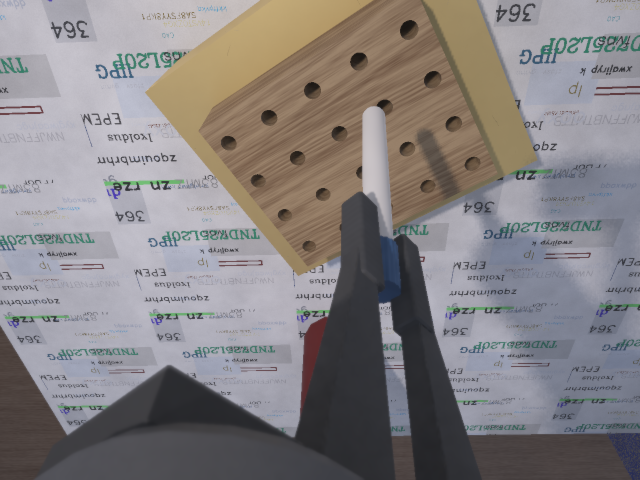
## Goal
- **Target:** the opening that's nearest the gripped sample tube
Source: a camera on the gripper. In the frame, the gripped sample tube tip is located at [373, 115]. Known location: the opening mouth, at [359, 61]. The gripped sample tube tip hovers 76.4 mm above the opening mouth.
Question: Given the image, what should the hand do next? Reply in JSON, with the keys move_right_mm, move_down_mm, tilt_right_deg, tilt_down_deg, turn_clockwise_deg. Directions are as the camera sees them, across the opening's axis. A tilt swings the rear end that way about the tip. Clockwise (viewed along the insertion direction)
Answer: {"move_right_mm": -0.6, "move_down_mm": 0.3, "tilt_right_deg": 3, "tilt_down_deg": -13, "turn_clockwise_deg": 0}
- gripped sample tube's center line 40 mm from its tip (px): [376, 190]
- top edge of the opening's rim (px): [359, 52]
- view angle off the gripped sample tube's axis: 32.5°
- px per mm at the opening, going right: 2.0
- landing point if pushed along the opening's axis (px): [360, 60]
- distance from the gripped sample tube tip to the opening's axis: 1 mm
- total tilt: 13.0°
